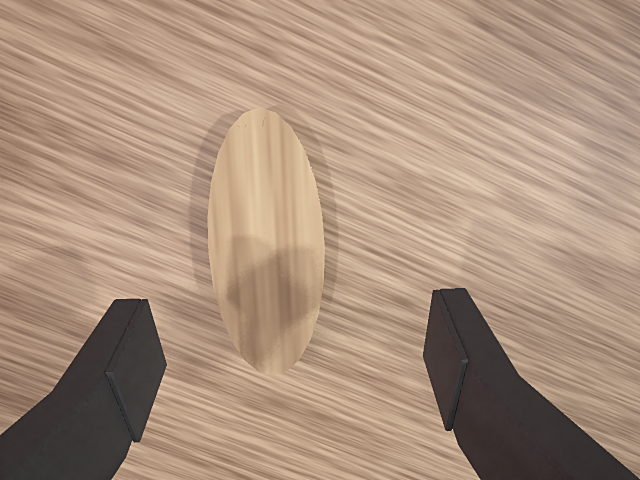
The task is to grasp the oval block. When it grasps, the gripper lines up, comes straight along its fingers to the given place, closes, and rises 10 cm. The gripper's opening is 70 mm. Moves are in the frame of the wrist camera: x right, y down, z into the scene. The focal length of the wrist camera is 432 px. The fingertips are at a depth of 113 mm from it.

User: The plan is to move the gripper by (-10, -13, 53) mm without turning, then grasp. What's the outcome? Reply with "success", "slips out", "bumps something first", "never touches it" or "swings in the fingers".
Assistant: success
